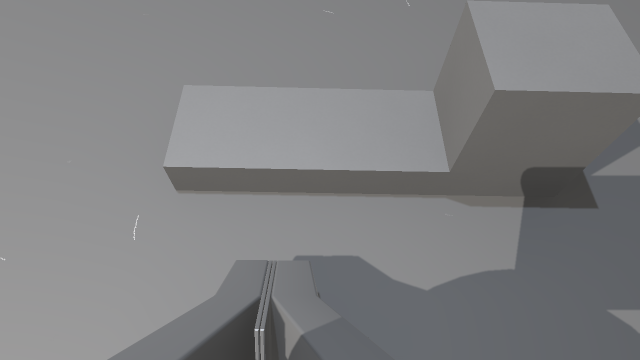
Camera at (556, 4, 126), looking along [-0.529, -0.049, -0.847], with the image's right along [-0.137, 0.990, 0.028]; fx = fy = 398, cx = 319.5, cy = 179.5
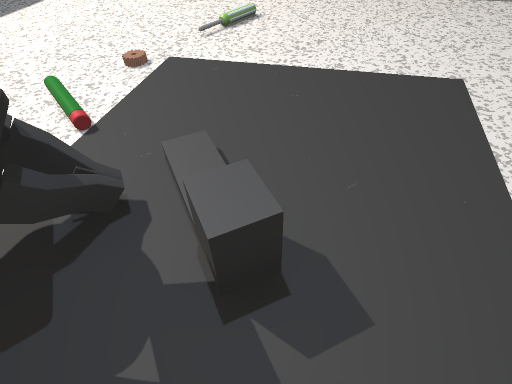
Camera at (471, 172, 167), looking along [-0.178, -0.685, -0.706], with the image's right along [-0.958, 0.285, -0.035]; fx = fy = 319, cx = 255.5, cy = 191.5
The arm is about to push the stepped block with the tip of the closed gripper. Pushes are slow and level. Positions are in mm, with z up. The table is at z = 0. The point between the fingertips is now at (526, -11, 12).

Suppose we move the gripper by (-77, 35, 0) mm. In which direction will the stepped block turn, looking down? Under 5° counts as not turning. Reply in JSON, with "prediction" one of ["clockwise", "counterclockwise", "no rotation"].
{"prediction": "clockwise"}

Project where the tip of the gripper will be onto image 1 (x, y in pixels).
(404, 110)

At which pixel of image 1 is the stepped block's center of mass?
(430, 121)

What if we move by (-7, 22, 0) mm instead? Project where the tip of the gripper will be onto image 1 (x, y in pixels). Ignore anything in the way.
(353, 283)
